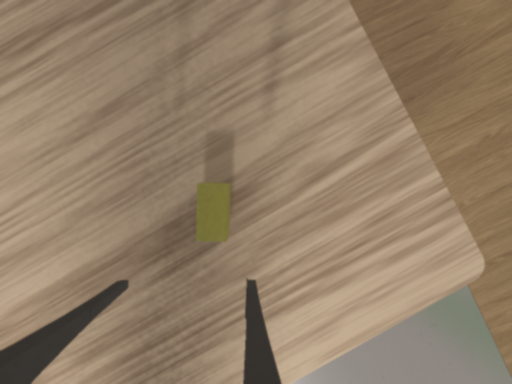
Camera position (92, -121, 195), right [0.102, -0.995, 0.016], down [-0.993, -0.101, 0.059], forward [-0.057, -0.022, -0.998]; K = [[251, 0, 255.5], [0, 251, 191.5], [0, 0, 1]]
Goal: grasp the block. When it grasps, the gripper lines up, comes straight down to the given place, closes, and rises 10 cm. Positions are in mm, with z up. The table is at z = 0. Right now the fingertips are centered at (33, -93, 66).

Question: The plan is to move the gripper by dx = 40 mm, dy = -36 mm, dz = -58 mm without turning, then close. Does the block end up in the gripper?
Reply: No

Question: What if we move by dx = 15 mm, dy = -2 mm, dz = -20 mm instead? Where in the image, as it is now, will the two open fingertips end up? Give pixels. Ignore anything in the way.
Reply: (150, 245) and (253, 245)

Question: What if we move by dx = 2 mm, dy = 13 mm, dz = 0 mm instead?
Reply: (104, 277) and (223, 276)

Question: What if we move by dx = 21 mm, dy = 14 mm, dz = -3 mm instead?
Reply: (106, 240) and (224, 239)

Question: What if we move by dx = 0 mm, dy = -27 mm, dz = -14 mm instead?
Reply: (186, 277) and (292, 277)
